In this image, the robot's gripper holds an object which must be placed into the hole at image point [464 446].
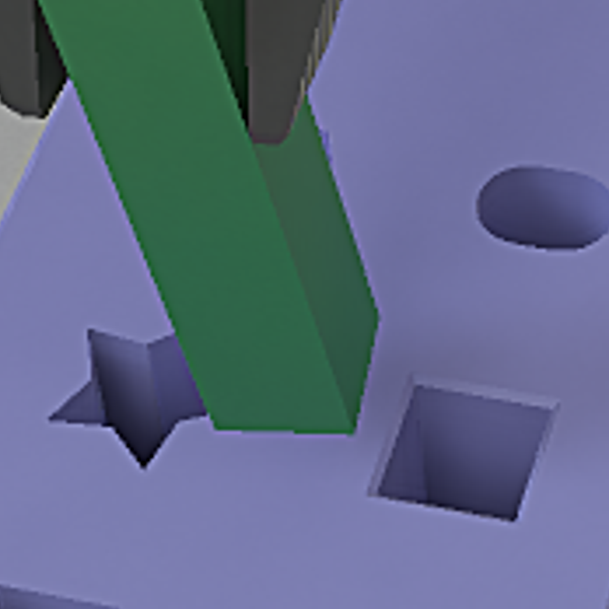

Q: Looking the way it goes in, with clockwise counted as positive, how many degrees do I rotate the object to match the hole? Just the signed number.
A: +6

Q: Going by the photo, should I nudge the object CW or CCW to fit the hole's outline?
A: Nudge it 6° CW.

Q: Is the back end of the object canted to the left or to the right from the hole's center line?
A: left

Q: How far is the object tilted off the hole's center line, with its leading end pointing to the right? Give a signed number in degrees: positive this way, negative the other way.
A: +7

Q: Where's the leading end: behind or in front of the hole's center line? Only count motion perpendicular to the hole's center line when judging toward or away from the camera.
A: behind

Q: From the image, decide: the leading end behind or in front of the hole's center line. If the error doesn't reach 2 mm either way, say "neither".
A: behind

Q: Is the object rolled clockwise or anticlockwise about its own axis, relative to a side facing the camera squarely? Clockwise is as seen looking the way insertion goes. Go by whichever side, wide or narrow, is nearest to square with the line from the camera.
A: clockwise

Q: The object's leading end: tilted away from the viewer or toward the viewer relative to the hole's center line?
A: away

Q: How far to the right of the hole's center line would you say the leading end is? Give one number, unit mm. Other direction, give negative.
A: -11.6

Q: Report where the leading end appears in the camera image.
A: [298, 372]

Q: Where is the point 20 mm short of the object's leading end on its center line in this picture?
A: [237, 208]

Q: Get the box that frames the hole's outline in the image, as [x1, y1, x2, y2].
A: [375, 379, 551, 516]

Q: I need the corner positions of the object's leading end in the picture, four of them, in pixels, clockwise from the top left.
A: [243, 312], [380, 316], [354, 435], [214, 430]

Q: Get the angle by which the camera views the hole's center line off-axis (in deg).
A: 37

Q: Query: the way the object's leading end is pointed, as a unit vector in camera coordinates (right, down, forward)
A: [0.12, 0.63, 0.77]

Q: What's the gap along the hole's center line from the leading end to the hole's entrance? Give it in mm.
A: 7.6 mm

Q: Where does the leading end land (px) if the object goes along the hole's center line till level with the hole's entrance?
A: [306, 436]

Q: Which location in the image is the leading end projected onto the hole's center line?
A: [459, 383]

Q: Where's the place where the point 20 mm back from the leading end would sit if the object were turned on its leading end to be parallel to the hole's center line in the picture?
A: [273, 193]
